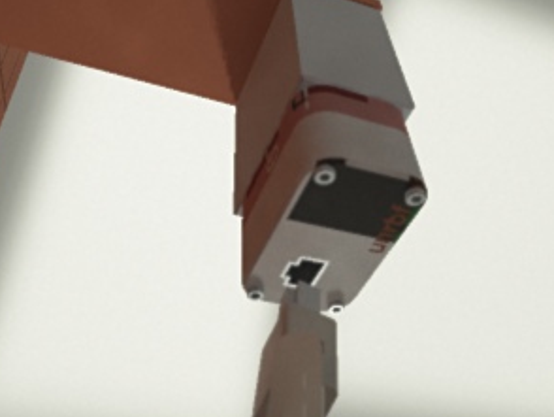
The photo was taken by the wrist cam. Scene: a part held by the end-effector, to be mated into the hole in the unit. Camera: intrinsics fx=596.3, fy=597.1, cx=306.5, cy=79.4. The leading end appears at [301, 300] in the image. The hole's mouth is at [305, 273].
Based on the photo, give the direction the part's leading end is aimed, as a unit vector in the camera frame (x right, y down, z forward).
[0.04, -0.27, 0.96]
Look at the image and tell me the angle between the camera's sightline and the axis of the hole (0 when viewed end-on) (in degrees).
54°
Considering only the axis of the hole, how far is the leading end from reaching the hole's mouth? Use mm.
11.8 mm
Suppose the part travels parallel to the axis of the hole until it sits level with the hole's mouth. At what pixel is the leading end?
[298, 265]
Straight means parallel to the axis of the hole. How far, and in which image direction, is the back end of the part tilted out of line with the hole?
5° to the left
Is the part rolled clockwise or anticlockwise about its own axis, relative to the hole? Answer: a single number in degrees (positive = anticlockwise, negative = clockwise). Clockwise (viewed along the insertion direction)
-2
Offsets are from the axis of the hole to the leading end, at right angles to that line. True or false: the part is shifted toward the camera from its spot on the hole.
True
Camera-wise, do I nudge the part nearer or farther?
farther
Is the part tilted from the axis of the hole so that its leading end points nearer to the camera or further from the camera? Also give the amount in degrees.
Further, 21°
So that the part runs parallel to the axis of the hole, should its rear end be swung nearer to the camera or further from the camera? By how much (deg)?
Further, 21°
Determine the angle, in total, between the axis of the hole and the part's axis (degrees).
22°
